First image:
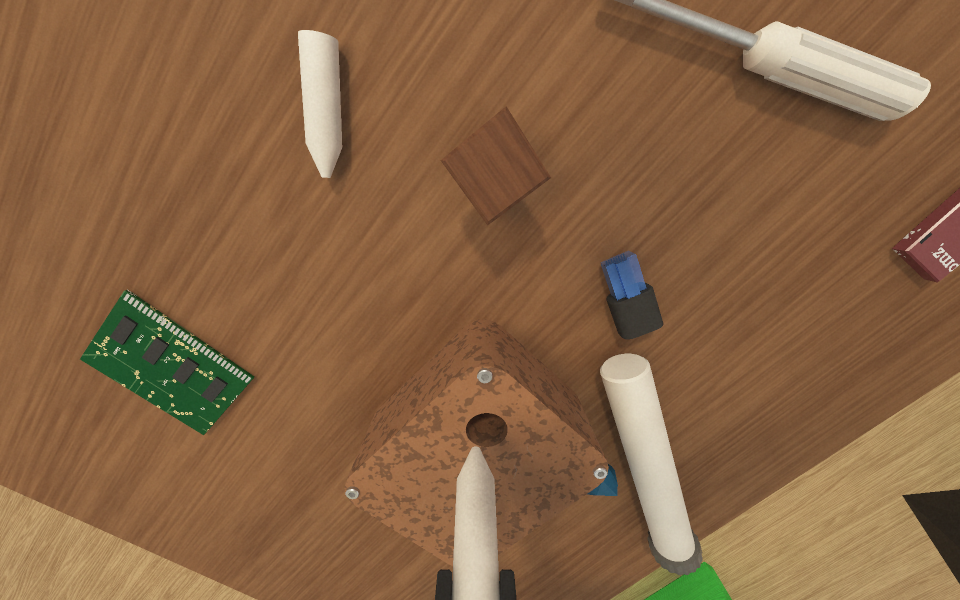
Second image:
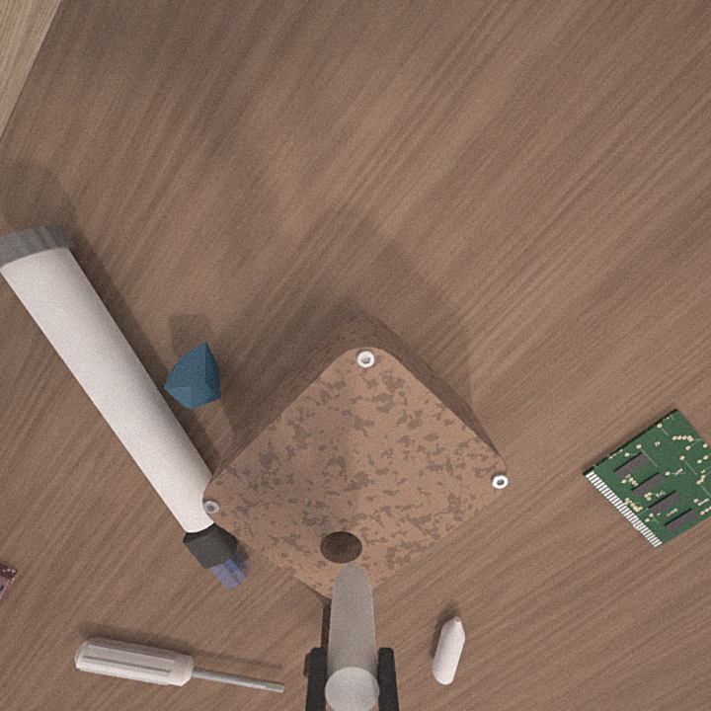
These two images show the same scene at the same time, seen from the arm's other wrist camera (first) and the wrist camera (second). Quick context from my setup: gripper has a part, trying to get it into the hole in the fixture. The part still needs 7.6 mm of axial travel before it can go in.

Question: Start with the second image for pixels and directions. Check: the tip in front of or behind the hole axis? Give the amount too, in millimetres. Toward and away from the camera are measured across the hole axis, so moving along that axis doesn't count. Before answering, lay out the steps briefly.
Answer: The second image: tip at (352,565), hole at (341,547)
The first image: tip at (475,449), hole at (486,430)
Let g be the gap along the axis, d the offset away from the second image's camera, and s the offset to the right in the second image
s ≈ 3.8 mm
In the second image it looks 4.9 mm out along the axis: 0.74 g + 0.67 d - 0.01 s = 4.9
In the first image it looks 5.6 mm out along the axis: 0.66 g - 0.75 d - 0.05 s = 5.6
Solving: g = 7.6 mm, d = -1.0 mm
Final answer: in front, 1.0 mm
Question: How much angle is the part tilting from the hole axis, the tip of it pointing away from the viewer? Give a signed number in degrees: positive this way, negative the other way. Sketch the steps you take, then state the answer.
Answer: Tip at (352,565)
30 mm back along its center line: (352,646)
If it were straight, that would be at (352,671)
The difference has a component of 20.6 px toward the viewer
At about 2.69 px/mm, that's 20.6 / 2.69 = 7.7 mm
Its back end leans asin(7.7 / 30) = 15° that way, so its tip points away from the viewer
Final answer: 15
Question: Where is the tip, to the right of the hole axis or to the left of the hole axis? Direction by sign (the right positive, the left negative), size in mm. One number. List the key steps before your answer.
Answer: Tip at (352,565), hole at (341,547)
Gap along the axis ≈ 7.6 mm
Pushed straight in, it lands at (352,545)
Its miss has a component of 11.2 px to the right
Scale that way ≈ 2.94 px/mm
Offset = 11.2 / 2.94 = 3.8 mm
Final answer: 3.8
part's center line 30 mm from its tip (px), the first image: (475,557)
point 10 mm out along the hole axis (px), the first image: (487,452)
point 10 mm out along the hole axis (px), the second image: (340,574)
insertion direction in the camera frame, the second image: [0.00, -0.35, 0.94]
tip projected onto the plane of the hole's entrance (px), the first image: (475,432)
